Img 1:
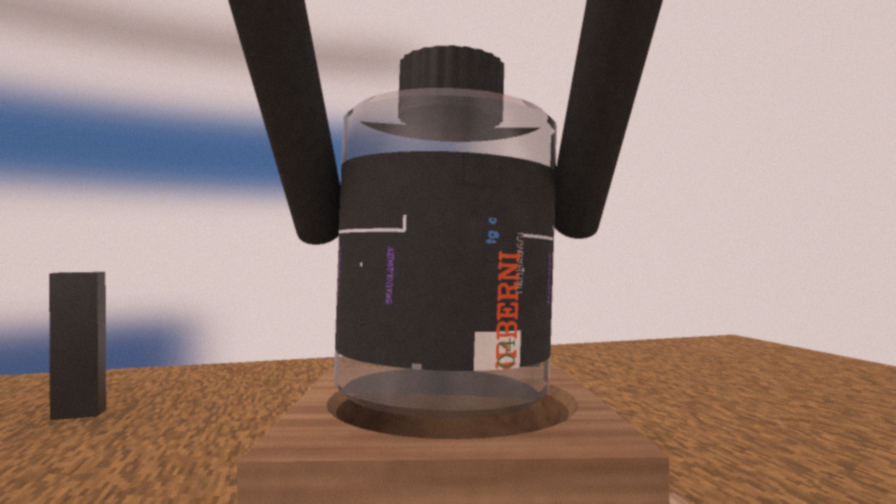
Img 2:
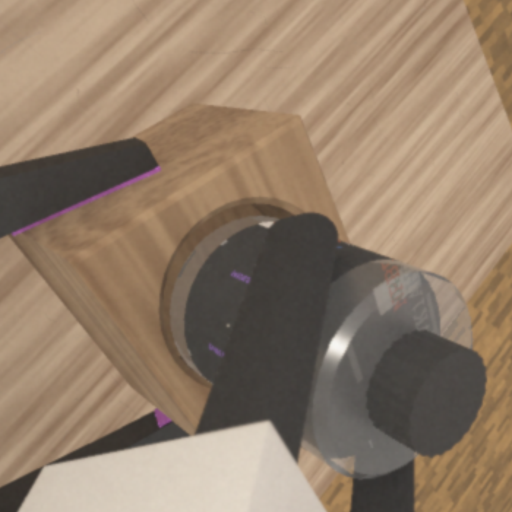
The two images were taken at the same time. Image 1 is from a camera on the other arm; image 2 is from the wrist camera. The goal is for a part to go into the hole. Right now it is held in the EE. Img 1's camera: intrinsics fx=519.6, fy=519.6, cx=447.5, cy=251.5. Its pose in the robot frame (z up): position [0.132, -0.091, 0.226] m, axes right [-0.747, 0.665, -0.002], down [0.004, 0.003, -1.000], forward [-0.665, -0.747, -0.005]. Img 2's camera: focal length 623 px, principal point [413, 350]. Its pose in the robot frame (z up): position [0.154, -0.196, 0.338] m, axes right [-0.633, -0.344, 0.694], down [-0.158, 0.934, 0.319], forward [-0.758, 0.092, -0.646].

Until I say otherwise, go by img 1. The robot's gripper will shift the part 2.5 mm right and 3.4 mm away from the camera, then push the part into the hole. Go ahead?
Yes. It's already straight, so go ahead.
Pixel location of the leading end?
[441, 388]
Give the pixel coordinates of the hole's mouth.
[452, 397]
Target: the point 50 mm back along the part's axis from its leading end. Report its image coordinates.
[448, 164]
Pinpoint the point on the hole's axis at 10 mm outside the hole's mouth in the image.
[452, 353]
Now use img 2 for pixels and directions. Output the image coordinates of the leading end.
[250, 301]
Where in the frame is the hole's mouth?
[257, 298]
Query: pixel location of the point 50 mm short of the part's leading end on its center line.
[375, 365]
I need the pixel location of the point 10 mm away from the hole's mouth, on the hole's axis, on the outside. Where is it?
[278, 308]
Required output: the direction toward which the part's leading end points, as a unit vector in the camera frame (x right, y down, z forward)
[-0.72, -0.33, 0.61]
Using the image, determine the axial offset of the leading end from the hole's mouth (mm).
2.9 mm
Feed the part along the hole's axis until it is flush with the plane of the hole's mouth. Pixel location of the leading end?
[244, 298]
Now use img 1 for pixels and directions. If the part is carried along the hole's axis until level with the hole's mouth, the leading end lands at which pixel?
[441, 401]
